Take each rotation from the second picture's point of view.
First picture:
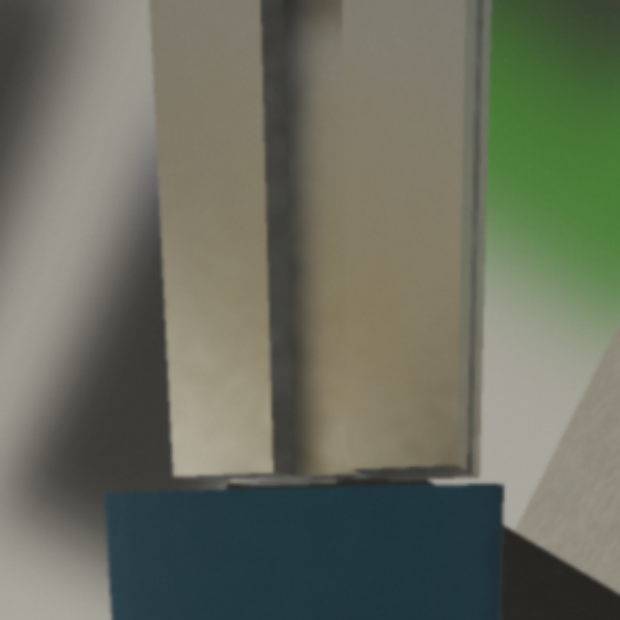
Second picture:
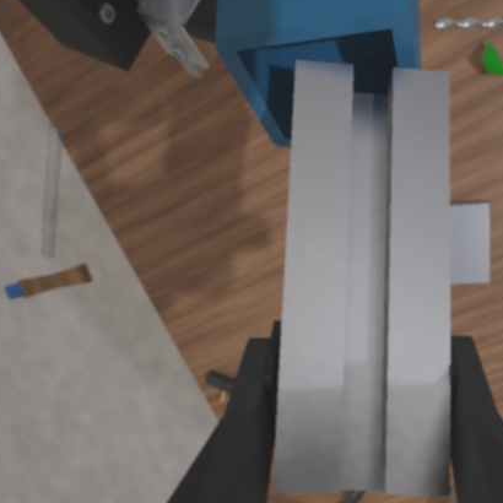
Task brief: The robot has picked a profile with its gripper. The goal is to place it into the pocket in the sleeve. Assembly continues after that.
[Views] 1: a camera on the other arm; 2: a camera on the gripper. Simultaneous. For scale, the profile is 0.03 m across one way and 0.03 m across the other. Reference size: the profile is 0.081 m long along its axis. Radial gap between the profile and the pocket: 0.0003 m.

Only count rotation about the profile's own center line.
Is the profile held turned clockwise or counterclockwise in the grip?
clockwise
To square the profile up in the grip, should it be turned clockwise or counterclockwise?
counterclockwise
